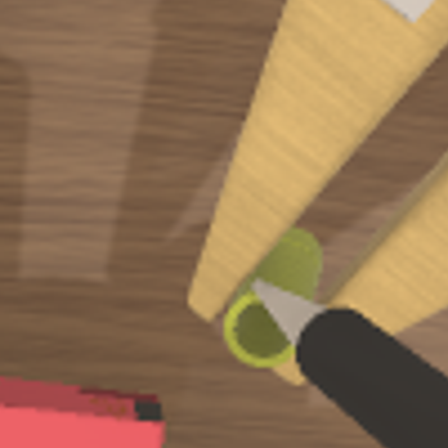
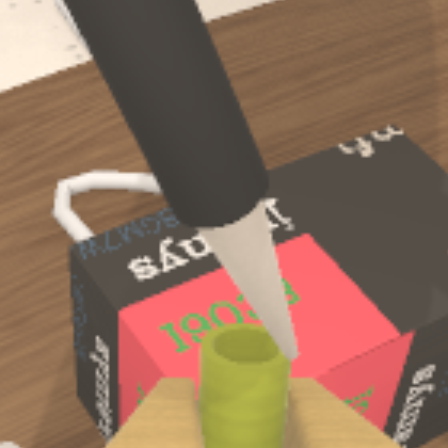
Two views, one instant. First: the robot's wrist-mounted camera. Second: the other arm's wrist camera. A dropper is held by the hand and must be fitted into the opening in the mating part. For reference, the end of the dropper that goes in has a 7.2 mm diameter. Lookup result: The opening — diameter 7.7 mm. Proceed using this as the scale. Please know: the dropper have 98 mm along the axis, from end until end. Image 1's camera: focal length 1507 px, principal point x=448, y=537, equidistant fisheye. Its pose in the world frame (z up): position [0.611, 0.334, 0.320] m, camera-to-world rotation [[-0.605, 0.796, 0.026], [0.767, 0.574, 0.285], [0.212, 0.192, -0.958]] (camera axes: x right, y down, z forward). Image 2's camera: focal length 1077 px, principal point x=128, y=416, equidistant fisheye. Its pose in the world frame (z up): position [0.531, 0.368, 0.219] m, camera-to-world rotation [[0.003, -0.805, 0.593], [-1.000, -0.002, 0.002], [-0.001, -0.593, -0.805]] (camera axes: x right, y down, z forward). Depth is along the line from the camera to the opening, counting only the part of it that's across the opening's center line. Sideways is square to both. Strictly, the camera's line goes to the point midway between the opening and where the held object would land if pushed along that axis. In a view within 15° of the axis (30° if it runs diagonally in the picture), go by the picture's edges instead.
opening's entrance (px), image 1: x=263, y=329
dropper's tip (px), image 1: x=257, y=285
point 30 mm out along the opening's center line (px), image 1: x=233, y=416
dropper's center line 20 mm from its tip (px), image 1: x=320, y=335
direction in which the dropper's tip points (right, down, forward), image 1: [-0.46, -0.43, 0.78]
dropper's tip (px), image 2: x=292, y=354
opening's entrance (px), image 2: x=246, y=345
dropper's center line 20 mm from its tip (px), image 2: x=234, y=223
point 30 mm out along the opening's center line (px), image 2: x=262, y=85
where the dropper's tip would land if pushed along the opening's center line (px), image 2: x=290, y=368
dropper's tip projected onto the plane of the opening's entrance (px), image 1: x=259, y=281
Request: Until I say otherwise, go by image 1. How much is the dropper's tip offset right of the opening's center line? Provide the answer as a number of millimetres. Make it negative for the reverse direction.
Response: -2.7
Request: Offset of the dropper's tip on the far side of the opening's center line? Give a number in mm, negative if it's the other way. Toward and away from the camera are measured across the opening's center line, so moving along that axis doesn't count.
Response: -5.8
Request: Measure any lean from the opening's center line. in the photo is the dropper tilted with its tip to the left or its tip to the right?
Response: left
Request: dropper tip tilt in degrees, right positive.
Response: -26
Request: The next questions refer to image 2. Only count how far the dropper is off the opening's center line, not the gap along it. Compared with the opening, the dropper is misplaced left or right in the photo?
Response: Right
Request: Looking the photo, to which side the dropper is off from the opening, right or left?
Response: Right
